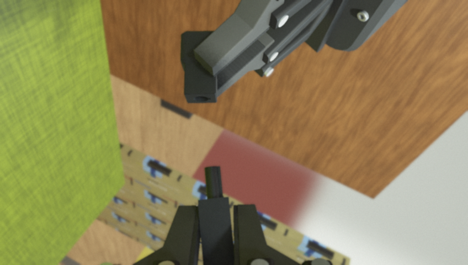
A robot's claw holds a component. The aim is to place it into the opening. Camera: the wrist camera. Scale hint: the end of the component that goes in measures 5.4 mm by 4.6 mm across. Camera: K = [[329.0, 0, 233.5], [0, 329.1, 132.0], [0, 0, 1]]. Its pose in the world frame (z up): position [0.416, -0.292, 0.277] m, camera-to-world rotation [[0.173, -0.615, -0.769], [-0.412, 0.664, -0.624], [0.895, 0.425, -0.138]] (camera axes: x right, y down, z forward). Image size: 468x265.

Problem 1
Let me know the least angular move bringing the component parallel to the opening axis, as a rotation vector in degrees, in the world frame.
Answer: [-5, -1, -2]

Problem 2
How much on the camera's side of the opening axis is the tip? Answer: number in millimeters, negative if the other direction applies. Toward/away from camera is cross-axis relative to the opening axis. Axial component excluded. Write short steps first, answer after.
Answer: Tip at [211, 167], opening at [201, 98]
Gap along the axis ≈ 24.2 mm
Pushed straight in, it lands at [211, 98]
Its miss has a component of 0.4 px toward the camera
Scale that way ≈ 1.0 px/mm
Offset = 0.4 / 1.0 = 0.4 mm
So: 0.4

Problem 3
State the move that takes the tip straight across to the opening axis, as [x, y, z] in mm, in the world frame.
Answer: [-0.7, 1.5, -3.1]

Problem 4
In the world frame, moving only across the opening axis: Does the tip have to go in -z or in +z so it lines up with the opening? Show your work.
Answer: Move right ≈ -3.5 mm, along [0.11, -0.46, 0.88]
Move away from the camera ≈ 0.4 mm, along [-0.91, -0.40, -0.10]
z: -3.5 × 0.88 + 0.4 × -0.1 = -3.1 mm
So: -z

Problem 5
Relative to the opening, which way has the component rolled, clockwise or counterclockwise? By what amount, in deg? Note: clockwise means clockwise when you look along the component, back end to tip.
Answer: Hard to tell from this view: probably between 25° clockwise and 5° counterclockwise. I'd look again from closer, or from another side.

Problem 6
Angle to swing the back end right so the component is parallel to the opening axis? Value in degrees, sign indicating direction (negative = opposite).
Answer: -5

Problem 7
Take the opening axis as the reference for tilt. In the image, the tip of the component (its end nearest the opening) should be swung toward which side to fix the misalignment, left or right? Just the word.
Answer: right

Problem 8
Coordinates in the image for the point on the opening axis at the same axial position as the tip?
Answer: [200, 167]

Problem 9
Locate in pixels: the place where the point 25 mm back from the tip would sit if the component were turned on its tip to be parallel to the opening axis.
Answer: [211, 246]
